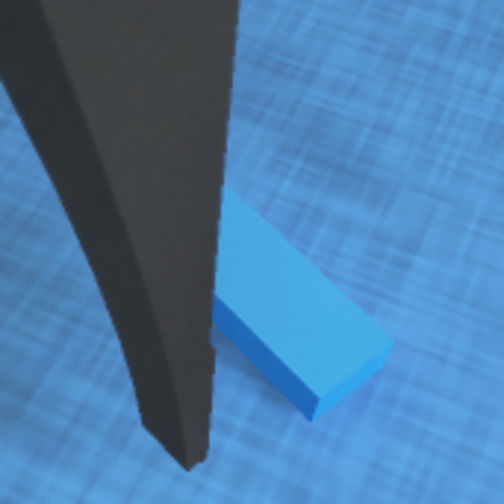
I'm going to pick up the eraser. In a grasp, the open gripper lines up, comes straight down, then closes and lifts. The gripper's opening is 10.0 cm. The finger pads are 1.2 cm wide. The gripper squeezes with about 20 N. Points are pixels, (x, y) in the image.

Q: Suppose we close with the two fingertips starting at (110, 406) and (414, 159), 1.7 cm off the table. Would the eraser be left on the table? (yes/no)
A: yes
